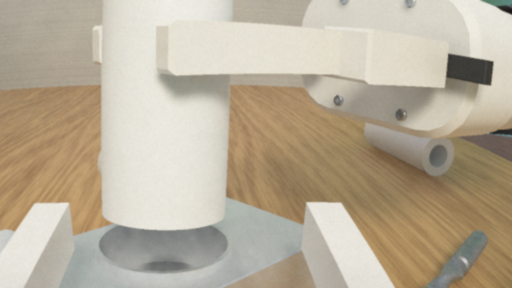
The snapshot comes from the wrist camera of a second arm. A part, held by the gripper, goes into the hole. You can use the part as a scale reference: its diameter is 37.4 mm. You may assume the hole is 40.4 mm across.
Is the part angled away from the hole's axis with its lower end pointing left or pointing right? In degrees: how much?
left, 1°
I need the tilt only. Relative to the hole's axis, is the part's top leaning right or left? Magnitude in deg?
right, 1°
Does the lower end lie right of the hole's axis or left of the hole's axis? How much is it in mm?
right, 0.2 mm
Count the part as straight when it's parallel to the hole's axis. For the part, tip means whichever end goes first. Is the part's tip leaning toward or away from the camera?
It's leaning toward the camera.
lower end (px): (163, 212)
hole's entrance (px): (163, 240)
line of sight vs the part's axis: 75°
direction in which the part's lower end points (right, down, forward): [-0.03, 0.95, 0.31]
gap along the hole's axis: 9.5 mm
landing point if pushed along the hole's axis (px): (163, 240)
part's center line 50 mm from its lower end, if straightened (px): (163, 45)
